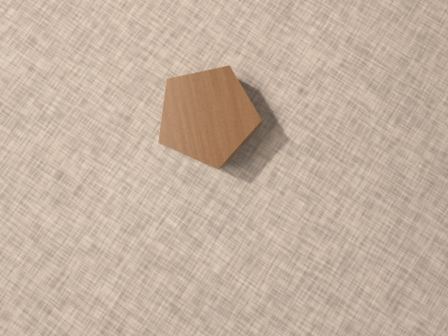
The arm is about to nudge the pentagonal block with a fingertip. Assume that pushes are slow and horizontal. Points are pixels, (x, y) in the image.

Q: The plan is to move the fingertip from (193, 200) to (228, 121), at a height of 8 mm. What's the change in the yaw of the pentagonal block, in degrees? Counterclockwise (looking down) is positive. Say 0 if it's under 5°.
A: 46
